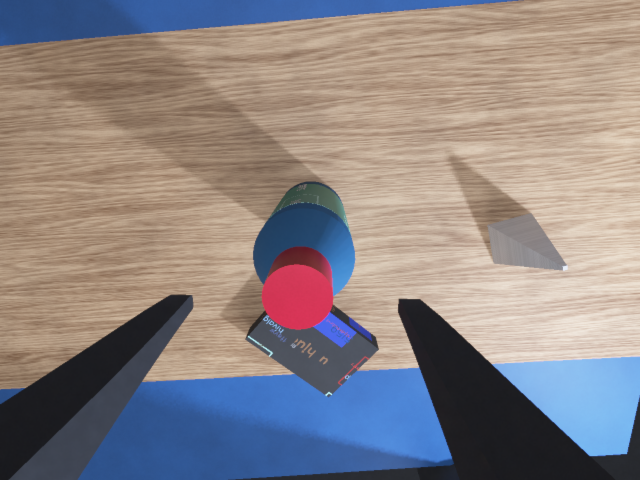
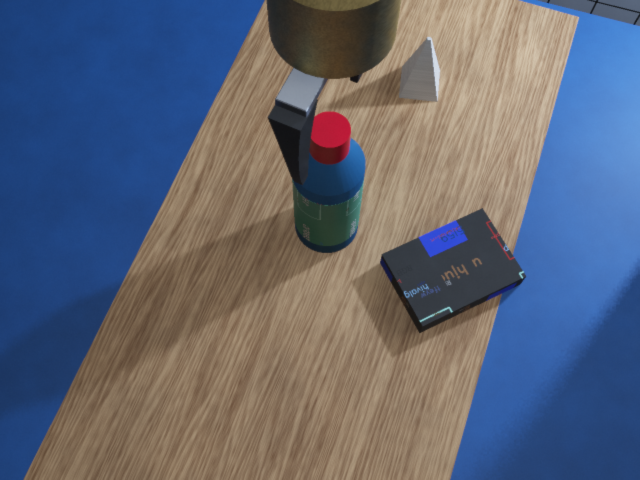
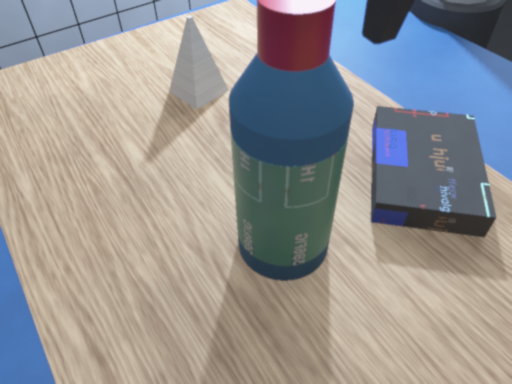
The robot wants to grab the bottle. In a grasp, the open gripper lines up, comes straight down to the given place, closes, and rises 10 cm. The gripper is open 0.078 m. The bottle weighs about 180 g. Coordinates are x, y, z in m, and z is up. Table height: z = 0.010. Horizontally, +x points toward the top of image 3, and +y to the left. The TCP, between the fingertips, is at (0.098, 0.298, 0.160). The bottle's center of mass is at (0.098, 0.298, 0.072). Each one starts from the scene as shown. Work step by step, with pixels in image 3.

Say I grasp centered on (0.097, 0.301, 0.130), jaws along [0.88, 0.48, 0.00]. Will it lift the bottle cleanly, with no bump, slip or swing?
Open fingertips: (239, 21) and (344, 117)
Their height above the table: 0.120 m
Way in: clear.
The fingers overlap it by 0.026 m from their tips.
Width at the pads: 0.030 m
Once gripped, the pads press on it about 30° from head-on.
Weight: about 180 g
Center of mass: (287, 167), 0.004 m horizontally from the middle of where it's gripped
The pads can hold that.
Answer: Yes

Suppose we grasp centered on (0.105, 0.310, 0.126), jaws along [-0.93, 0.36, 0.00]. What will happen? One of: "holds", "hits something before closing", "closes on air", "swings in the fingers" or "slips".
Open fingertips: (223, 117) and (291, 18)
Their height above the table: 0.116 m
Way in: clear.
The fingers overlap it by 0.030 m from their tips.
They meet a corner or a slope.
That's too steep for friction to hold.
Answer: slips
